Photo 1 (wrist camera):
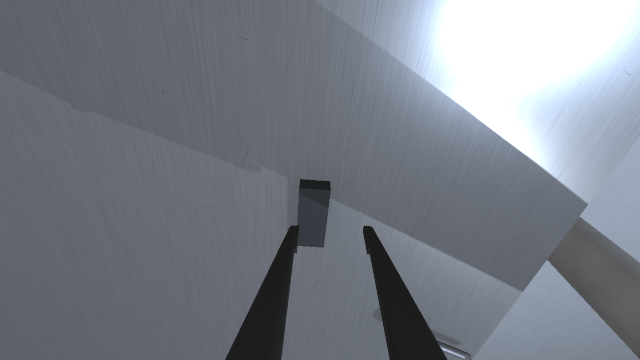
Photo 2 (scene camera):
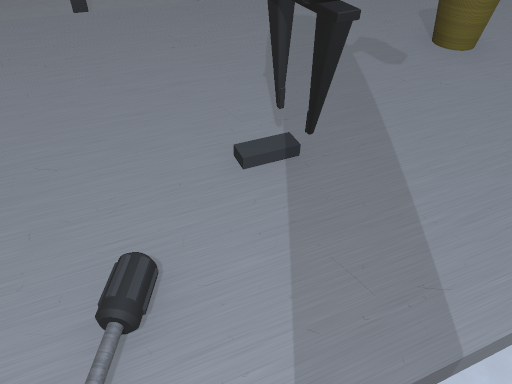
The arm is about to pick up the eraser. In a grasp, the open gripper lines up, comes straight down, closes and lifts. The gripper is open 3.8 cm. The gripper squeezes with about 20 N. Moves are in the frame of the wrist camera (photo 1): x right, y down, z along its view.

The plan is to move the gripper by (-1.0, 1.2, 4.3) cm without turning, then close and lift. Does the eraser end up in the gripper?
Yes.

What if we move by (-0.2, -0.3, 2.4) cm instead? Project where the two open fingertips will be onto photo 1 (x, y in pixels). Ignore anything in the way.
(299, 217) and (355, 218)

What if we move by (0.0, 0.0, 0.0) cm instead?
(299, 227) and (363, 227)
